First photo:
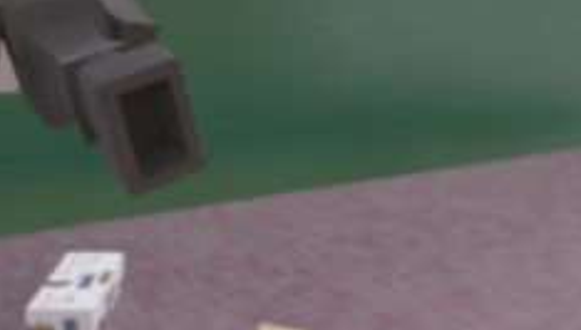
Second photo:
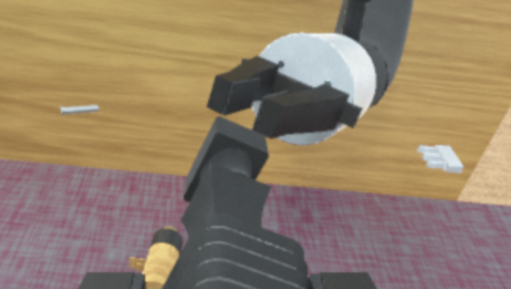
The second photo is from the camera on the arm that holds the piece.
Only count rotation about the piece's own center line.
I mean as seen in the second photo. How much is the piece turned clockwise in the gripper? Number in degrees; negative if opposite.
25
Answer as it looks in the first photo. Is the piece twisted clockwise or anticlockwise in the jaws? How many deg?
25° anticlockwise
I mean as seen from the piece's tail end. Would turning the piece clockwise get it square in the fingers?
No
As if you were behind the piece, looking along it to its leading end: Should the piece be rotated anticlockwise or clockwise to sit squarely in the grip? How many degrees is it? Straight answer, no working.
25° anticlockwise
